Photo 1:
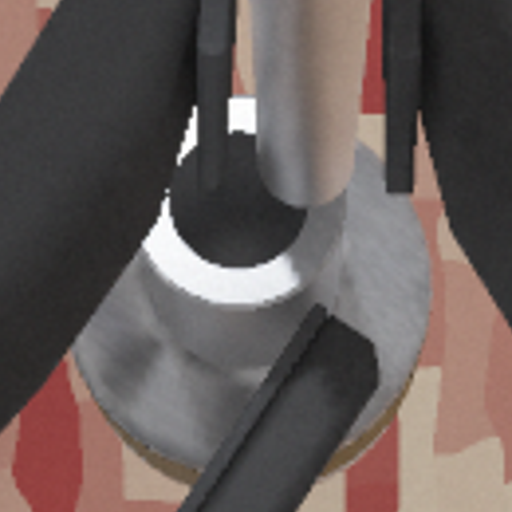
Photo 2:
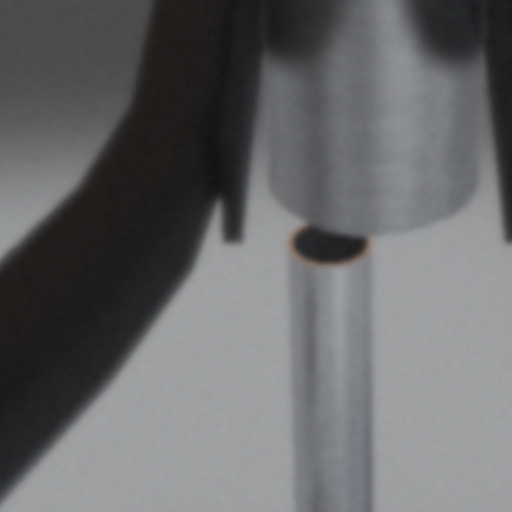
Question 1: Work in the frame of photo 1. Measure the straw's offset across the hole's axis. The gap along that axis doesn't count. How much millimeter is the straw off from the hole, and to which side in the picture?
5.0 mm to the right
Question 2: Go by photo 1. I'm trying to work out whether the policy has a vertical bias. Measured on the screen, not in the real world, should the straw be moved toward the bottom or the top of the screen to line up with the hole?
Bottom
